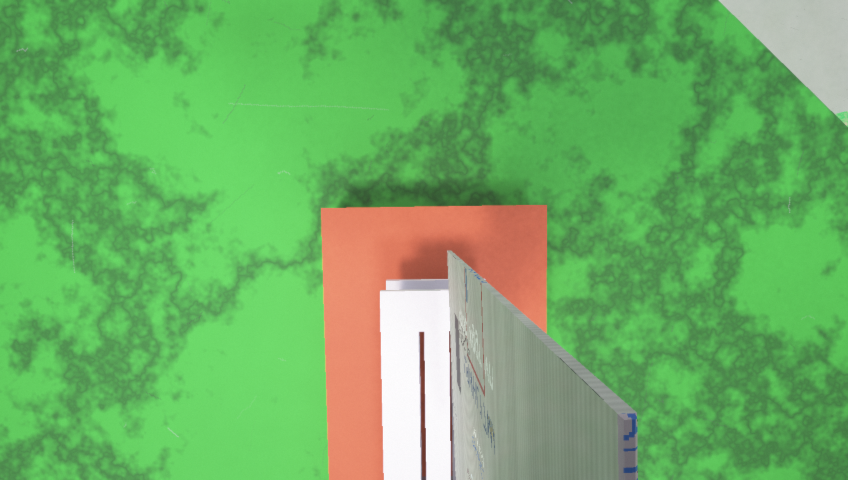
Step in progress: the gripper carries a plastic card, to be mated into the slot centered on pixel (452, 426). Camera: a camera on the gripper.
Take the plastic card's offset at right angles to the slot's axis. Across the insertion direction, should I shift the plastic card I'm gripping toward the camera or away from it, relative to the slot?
I should shift it away from the camera.
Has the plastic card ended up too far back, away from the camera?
No
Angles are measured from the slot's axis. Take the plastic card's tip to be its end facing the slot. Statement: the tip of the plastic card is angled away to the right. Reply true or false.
false
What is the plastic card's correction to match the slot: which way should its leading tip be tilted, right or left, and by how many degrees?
Right, 2 degrees
